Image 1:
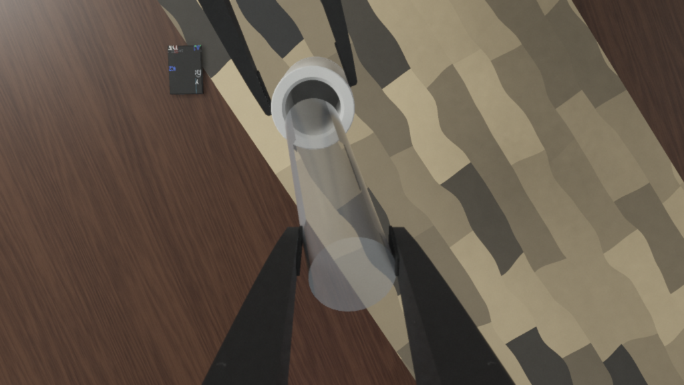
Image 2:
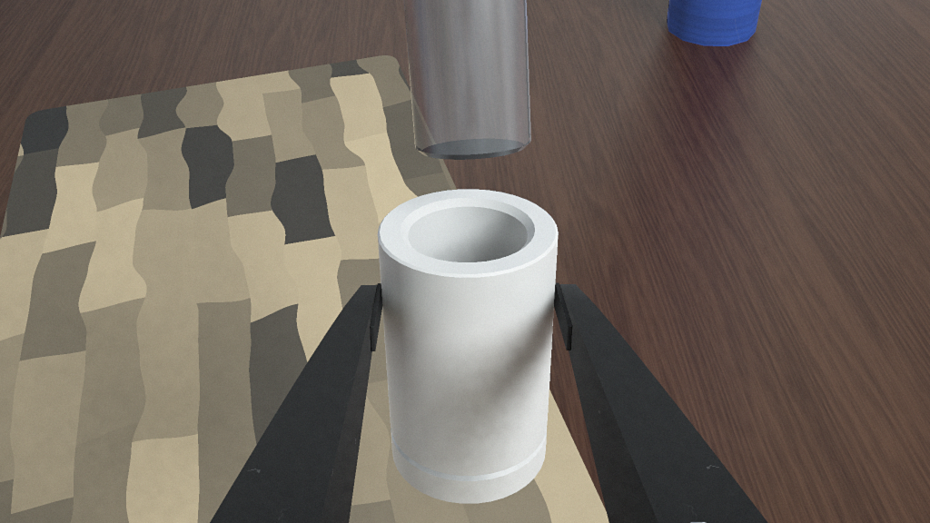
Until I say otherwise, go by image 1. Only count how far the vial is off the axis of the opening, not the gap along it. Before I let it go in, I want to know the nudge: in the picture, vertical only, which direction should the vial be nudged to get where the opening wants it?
Up

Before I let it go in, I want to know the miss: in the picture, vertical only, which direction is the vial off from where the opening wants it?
Down

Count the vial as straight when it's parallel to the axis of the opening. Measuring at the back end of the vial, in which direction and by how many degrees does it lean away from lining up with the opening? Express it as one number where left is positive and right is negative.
-7°

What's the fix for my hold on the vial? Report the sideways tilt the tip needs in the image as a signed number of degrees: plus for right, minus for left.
7°

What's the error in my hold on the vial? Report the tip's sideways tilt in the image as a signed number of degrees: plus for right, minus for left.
-7°

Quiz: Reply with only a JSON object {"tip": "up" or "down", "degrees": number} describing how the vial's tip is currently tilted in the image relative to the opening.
{"tip": "up", "degrees": 11}

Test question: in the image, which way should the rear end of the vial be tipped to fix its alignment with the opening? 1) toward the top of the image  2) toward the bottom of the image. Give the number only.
1
